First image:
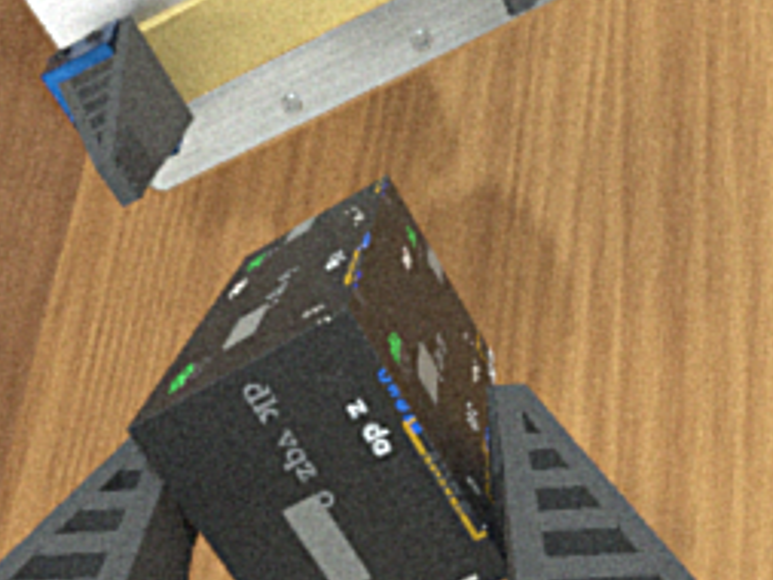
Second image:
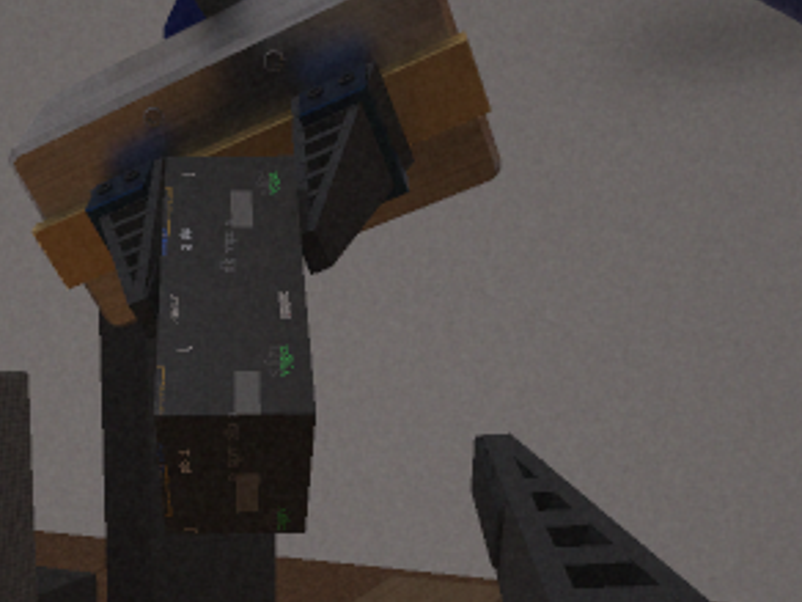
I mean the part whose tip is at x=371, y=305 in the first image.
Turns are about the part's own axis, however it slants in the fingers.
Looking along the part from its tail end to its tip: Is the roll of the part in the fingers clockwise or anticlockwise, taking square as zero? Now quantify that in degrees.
Anticlockwise, 26°
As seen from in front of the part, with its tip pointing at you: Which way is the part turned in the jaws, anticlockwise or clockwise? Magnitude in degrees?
Clockwise, 26°
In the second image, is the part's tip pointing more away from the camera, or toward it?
Toward
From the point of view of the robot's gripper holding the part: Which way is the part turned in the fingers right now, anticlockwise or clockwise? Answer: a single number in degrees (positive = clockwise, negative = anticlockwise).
-26
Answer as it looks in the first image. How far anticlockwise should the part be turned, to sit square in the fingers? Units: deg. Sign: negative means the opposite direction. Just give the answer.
-26
